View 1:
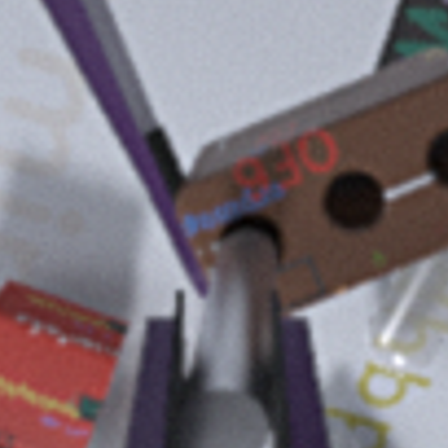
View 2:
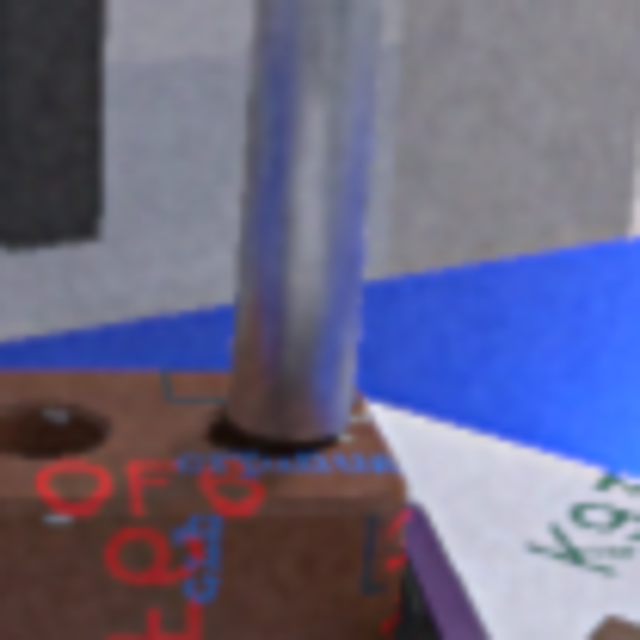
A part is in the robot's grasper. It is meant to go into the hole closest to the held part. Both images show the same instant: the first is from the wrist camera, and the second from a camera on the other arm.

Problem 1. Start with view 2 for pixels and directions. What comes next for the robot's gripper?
Move the part 1.5 mm left and 2.5 mm toward the camera. Then push it straight in.
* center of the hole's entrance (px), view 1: (252, 243)
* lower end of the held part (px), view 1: (247, 260)
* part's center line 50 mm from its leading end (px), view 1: (230, 378)
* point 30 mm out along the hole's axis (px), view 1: (247, 298)
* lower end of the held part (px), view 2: (289, 415)
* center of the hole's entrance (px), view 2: (268, 429)
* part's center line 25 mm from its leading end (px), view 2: (313, 99)
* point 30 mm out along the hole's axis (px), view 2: (290, 39)
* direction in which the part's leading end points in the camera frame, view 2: [-0.04, 0.95, 0.32]
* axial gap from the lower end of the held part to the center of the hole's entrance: 0.2 mm
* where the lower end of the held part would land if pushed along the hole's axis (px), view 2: (289, 417)
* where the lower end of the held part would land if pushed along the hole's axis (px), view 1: (247, 260)
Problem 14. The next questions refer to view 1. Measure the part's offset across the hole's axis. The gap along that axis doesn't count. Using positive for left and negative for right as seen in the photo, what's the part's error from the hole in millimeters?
+0.9 mm
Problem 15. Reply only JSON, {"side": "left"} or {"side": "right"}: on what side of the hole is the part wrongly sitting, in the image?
{"side": "left"}
